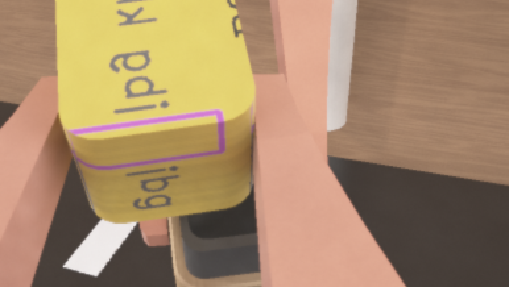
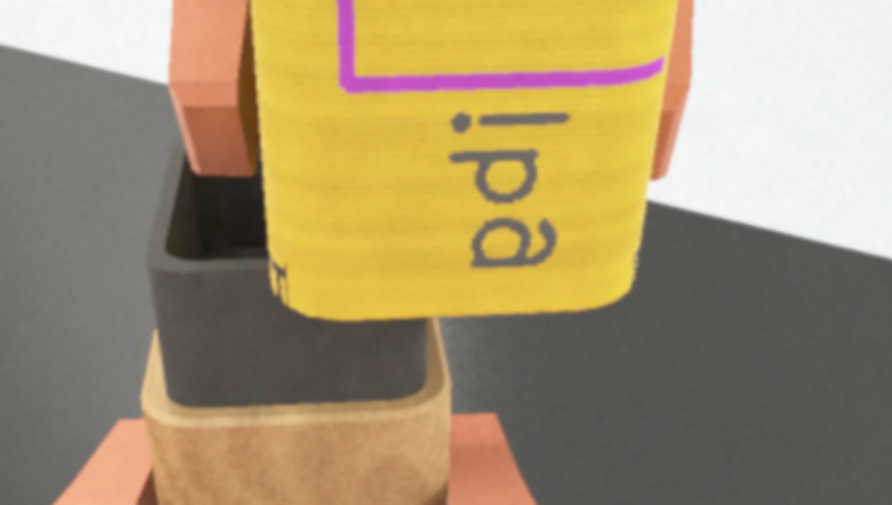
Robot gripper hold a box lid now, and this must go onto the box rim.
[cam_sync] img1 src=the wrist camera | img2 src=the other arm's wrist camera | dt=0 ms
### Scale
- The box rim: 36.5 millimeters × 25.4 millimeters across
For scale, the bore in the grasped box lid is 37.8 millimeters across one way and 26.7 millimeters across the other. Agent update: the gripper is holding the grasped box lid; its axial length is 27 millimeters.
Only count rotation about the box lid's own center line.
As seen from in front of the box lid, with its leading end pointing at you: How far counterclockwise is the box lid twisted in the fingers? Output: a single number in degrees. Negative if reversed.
-9

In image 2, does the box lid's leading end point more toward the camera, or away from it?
Away
